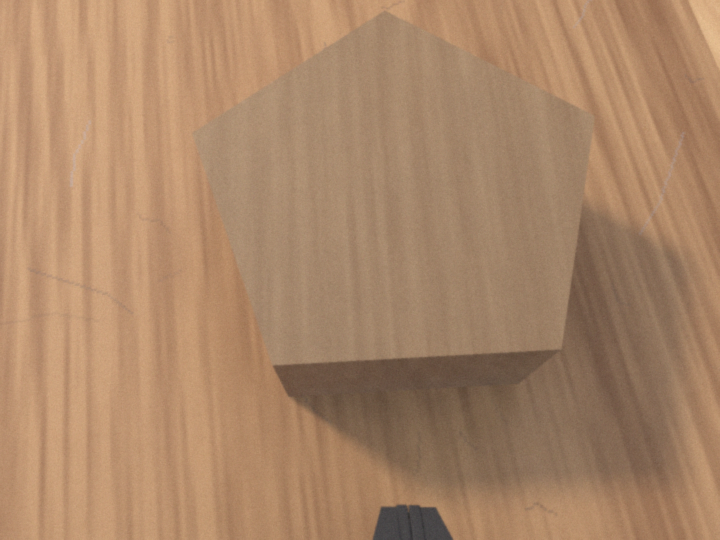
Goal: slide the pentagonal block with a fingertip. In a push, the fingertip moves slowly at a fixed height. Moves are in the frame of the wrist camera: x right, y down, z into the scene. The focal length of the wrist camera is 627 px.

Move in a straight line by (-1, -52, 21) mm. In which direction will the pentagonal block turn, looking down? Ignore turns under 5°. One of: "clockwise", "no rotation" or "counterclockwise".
no rotation

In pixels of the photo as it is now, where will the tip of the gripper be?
(396, 245)

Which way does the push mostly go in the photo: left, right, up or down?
up

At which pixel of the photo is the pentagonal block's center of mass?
(396, 216)
